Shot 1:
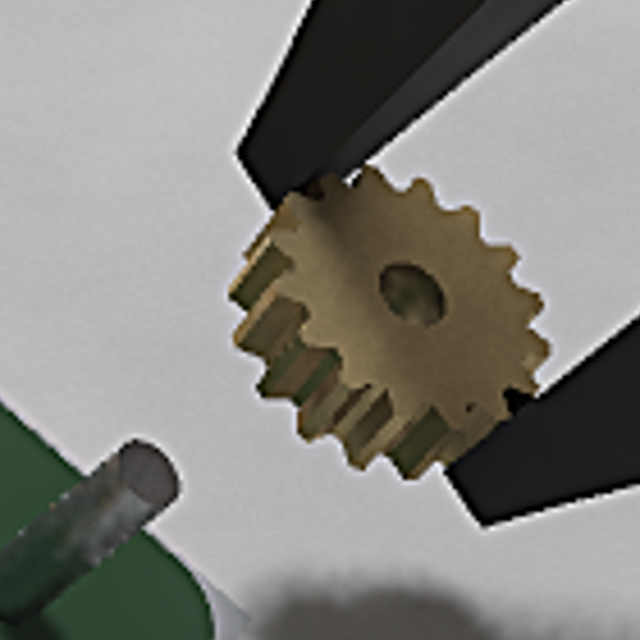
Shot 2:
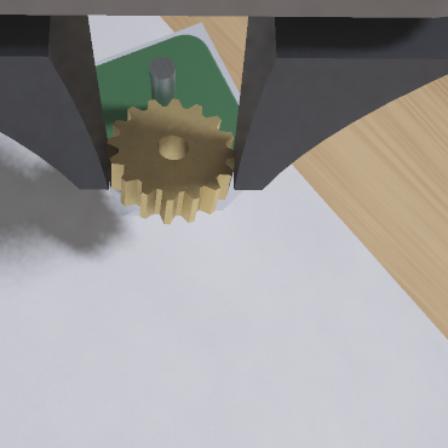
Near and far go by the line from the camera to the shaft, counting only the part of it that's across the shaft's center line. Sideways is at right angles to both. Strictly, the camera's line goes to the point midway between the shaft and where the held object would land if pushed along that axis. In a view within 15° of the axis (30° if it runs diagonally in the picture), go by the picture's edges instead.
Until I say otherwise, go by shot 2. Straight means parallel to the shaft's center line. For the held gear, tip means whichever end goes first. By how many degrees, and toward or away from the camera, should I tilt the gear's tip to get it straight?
11 degrees, away from the camera.

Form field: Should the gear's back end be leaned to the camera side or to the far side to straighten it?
The back end should be leaned 11° to the camera side.

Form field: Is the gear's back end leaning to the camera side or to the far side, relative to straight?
The back end leans 11° to the far side.

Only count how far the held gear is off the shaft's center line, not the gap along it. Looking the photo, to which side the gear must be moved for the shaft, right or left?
Left

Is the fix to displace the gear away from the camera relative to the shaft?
Yes

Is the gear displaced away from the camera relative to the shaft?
No

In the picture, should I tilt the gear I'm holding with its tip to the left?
No
